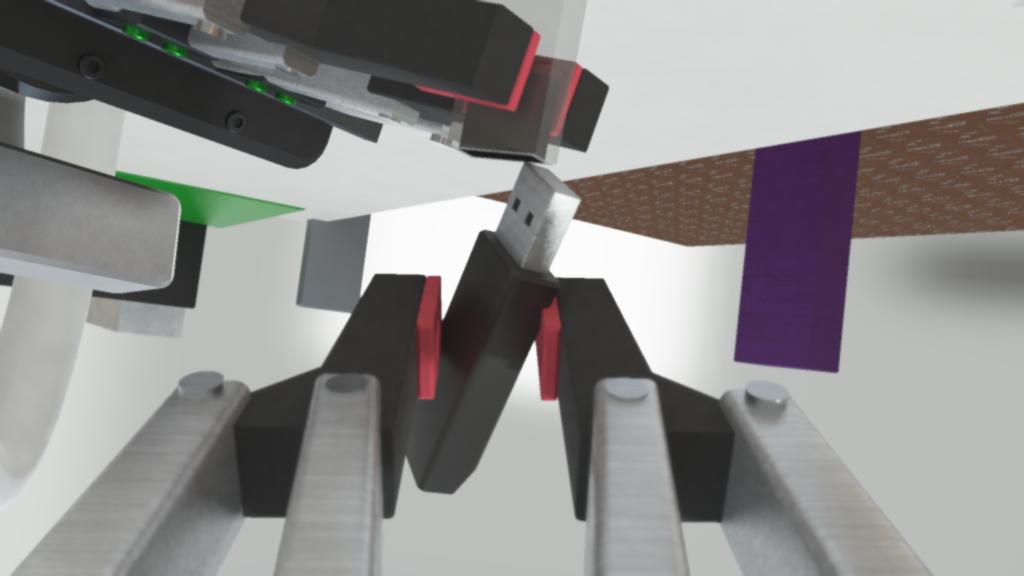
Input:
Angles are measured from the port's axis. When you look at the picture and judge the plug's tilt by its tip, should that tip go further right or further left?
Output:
The tip should go further left.

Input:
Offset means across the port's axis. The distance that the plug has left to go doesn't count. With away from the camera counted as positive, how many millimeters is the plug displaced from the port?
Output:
-8.1 mm

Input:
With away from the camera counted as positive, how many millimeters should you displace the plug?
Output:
8.1 mm

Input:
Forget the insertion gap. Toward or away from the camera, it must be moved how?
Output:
Away from the camera

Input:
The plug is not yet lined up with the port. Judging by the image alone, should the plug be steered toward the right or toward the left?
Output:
Toward the left

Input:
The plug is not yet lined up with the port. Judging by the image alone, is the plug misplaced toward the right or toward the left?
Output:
Toward the right

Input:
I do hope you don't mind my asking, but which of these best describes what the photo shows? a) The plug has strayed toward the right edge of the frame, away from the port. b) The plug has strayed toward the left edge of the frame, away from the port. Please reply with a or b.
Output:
a

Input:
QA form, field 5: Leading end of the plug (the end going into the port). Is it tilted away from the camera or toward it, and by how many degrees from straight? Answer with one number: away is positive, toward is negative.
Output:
-22°

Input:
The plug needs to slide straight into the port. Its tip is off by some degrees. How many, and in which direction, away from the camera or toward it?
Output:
22 degrees, toward the camera.

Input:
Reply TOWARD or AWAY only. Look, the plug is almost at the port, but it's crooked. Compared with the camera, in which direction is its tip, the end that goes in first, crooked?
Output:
TOWARD
